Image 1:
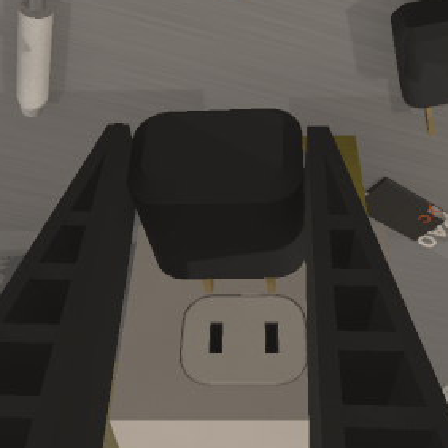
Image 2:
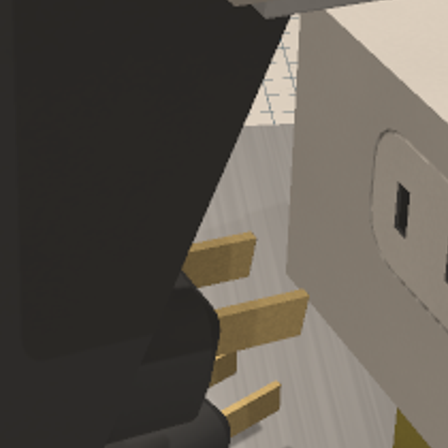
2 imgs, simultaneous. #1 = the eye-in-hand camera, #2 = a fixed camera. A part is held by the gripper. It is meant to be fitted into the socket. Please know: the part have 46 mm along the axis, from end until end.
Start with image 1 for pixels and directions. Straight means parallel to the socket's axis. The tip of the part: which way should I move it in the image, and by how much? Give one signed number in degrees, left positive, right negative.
4°
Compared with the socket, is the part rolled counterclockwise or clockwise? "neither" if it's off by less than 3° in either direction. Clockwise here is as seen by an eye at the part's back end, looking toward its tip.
neither
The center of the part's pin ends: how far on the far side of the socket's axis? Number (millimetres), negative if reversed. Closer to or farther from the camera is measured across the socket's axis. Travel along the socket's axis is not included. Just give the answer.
0
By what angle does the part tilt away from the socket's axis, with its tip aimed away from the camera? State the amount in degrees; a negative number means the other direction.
8
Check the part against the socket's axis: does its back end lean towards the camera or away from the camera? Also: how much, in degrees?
8° towards
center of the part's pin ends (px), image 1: [241, 279]
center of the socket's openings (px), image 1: [243, 337]
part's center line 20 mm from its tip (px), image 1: [230, 230]
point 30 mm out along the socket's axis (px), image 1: [239, 258]
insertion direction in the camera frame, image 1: [0.03, 0.73, 0.68]
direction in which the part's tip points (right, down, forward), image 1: [0.10, 0.62, 0.78]
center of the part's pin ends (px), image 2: [277, 282]
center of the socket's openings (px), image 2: [427, 236]
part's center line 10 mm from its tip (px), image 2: [211, 297]
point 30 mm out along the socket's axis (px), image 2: [226, 297]
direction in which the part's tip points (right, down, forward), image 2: [0.86, -0.12, 0.50]
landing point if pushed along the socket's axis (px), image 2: [427, 236]
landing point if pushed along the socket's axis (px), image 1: [243, 337]
